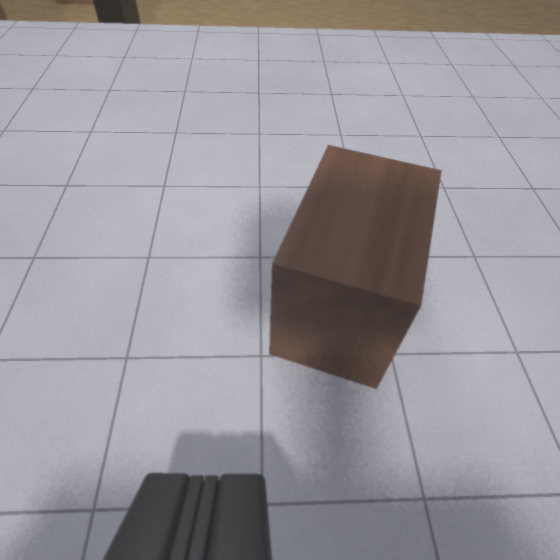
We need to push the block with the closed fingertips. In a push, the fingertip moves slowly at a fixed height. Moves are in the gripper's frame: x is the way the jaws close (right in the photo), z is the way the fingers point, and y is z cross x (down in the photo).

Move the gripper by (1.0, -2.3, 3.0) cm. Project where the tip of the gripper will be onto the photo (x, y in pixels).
(268, 318)

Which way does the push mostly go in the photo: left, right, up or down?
up

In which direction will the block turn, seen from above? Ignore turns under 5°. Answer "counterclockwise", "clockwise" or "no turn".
clockwise

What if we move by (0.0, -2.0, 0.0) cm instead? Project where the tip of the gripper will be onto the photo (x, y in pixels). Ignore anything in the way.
(203, 399)
